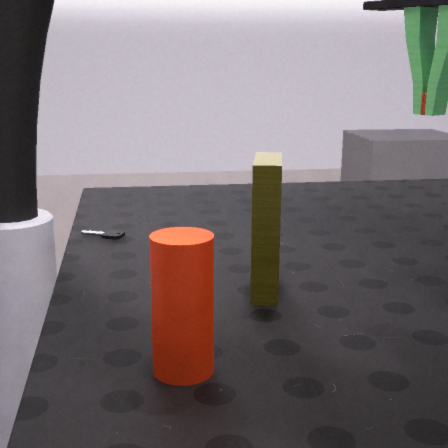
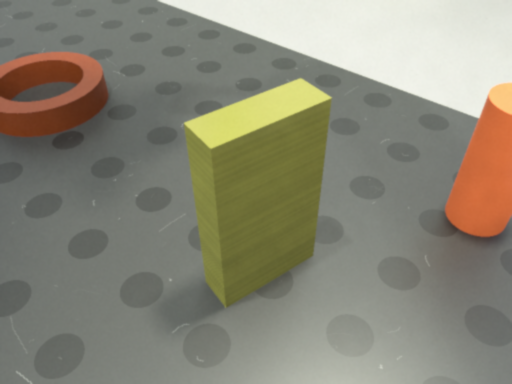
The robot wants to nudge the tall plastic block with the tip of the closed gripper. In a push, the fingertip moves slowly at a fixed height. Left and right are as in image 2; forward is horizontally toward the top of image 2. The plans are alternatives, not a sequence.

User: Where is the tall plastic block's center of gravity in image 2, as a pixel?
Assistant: (260, 201)

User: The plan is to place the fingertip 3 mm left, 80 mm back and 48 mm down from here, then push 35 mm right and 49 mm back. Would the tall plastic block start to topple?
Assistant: Yes.

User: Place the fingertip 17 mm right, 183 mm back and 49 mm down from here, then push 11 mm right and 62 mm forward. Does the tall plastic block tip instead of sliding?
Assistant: Yes.

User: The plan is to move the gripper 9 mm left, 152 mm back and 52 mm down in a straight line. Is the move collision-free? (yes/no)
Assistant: no
